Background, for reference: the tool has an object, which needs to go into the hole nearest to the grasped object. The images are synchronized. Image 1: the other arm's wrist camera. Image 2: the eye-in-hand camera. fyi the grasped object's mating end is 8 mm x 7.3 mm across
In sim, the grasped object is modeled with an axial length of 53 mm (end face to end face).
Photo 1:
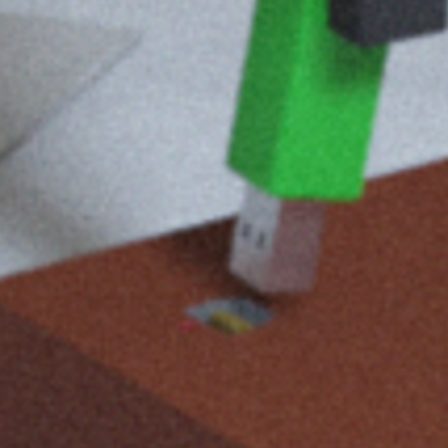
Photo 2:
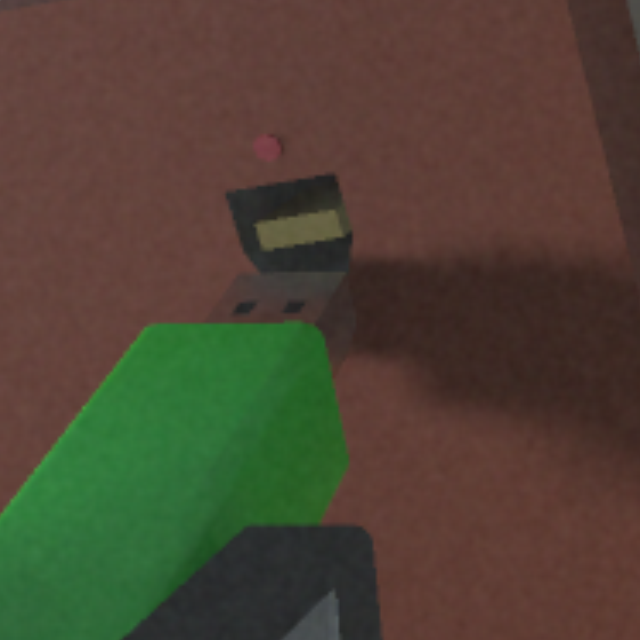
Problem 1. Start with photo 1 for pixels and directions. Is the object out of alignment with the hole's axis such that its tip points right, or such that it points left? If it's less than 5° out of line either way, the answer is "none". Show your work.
Tip at [272, 282]
30 mm back along its center line: [320, 33]
If it were straight, that would be at [280, 36]
The difference has a component of 40.4 px right
At about 8.77 px/mm, that's 40.4 / 8.77 = 4.6 mm
Its rear end leans asin(4.6 / 30) = 9° that way, so its tip points left
Answer: Left
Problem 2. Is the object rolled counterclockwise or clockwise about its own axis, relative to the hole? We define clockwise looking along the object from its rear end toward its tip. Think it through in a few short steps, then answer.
Across its tip, its midline runs from [245, 282] to [298, 283]
Matched to the hole, that would run from [248, 284] to [295, 281]
So it's rolled about 10° clockwise
Answer: Clockwise
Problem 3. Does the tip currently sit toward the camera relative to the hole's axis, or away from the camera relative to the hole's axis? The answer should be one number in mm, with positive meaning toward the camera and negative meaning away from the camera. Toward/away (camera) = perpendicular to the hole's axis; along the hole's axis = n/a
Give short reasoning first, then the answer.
Photo 1: tip at [272, 282], hole at [232, 314]
Photo 2: tip at [302, 313], hole at [295, 232]
Let g be the gap along the axis, d the offset away from photo 1's camera, and s the offset to the right in photo 1
s ≈ 4.5 mm
In photo 1 it looks 3.8 mm out along the axis: 0.92 g + 0.4 d = 3.8
In photo 2 it looks 5.1 mm across the axis (down is positive): 0.9 d + 0.44 s = 5.1
Solving: g = 2.6 mm, d = 3.5 mm
Answer: -3.5
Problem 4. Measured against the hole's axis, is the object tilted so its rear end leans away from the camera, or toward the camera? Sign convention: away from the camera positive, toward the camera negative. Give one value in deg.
7
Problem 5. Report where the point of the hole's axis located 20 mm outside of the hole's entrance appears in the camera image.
[237, 151]
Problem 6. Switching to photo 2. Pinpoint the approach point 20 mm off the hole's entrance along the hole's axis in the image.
[183, 314]
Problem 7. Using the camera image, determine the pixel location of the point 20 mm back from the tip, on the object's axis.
[210, 460]
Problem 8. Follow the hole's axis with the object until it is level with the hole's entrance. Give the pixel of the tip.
[315, 302]
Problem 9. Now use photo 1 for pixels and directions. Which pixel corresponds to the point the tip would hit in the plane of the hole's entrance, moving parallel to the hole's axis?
[271, 303]
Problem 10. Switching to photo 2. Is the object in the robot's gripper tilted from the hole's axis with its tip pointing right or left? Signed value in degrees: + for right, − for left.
-2
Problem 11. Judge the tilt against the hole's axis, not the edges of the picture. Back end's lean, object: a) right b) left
a
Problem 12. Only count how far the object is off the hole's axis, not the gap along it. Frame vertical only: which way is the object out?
Toward the bottom
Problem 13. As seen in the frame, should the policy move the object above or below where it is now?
Above
